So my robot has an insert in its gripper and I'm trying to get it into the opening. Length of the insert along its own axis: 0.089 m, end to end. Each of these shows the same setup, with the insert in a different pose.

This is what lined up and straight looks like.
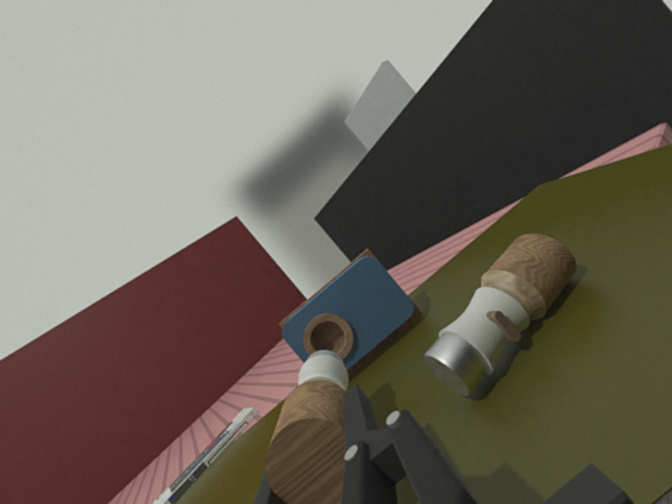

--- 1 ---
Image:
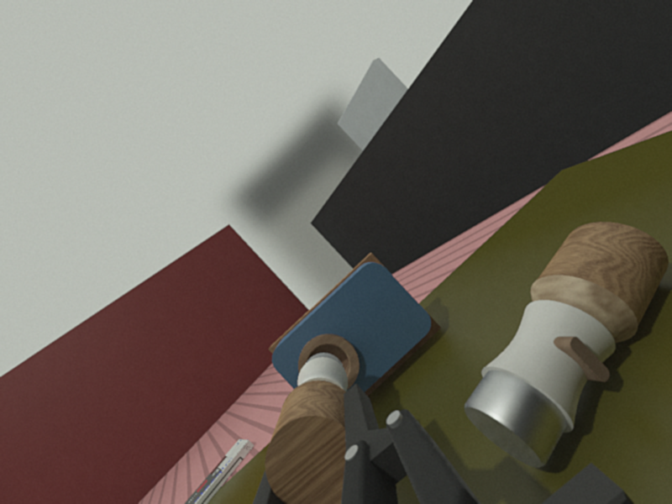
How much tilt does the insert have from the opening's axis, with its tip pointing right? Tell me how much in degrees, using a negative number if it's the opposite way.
0.0
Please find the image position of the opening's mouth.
(328, 365)

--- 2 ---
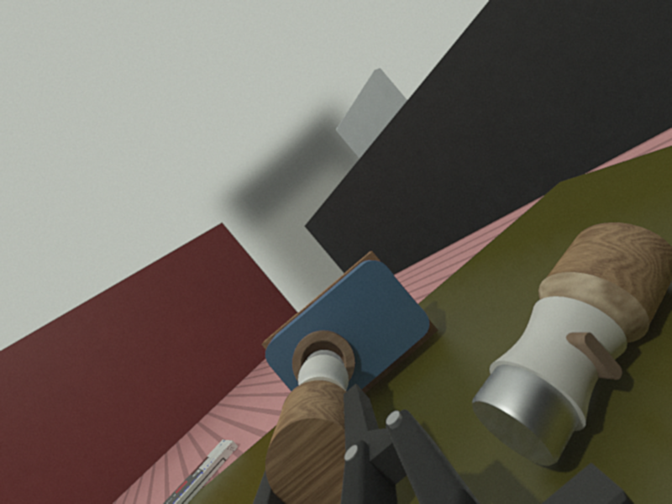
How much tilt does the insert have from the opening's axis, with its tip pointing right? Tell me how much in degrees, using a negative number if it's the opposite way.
1.7
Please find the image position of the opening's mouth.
(323, 363)

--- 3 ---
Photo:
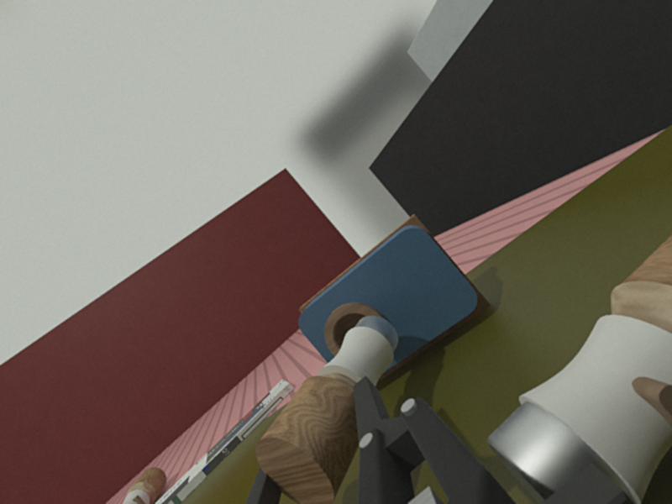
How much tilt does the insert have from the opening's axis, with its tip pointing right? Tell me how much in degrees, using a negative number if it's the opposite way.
12.3
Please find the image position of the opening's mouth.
(356, 335)

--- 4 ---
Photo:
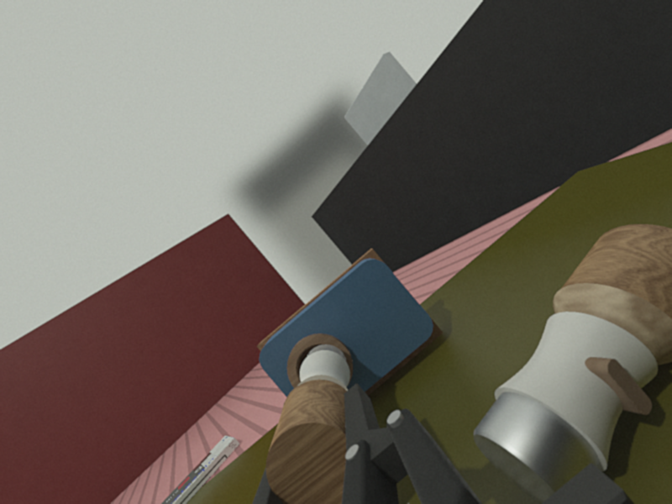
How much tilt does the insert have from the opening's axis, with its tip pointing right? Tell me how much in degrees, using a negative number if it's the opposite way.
0.1
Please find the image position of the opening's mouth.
(319, 368)

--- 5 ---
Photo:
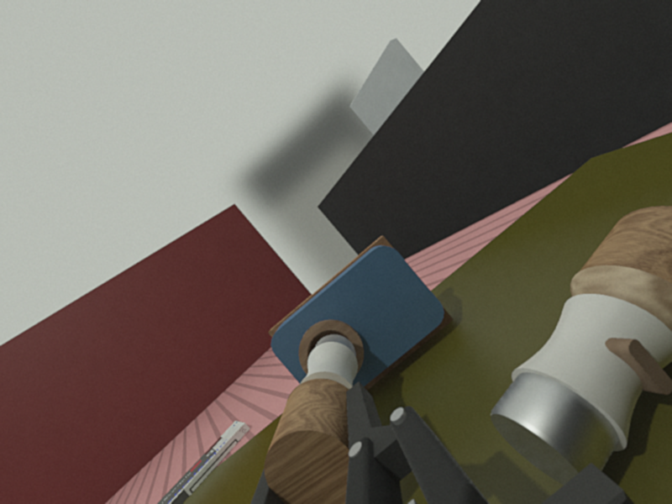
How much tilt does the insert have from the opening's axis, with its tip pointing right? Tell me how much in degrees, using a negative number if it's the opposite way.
3.2
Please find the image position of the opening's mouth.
(331, 353)

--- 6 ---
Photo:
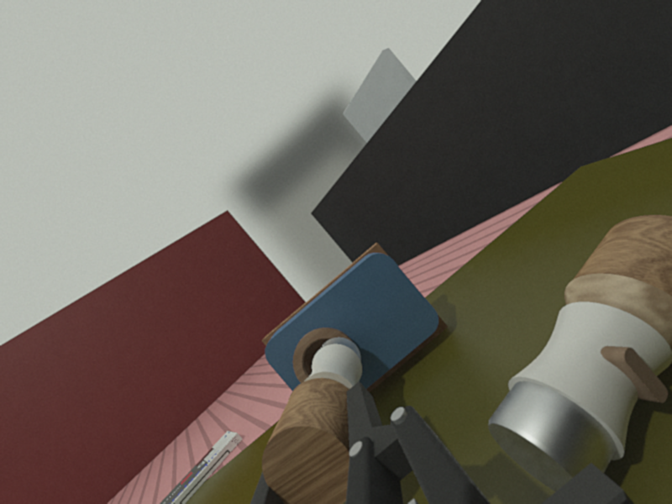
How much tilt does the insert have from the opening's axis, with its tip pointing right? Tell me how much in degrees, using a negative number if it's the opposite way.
7.6
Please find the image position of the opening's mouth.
(325, 361)

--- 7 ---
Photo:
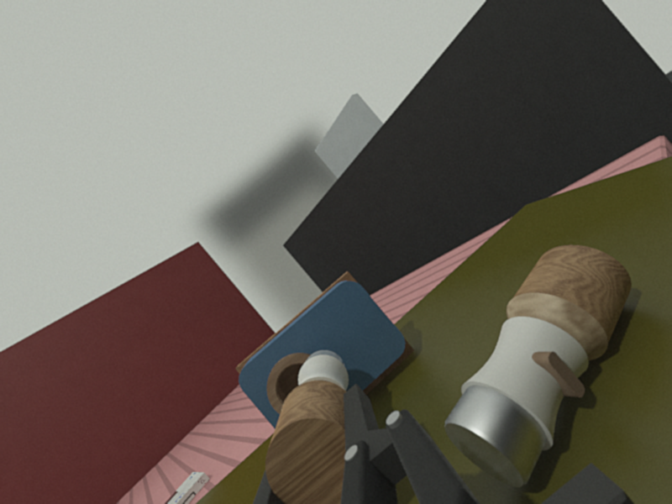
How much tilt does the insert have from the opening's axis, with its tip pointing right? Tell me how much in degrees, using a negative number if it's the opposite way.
5.5
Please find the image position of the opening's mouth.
(299, 386)
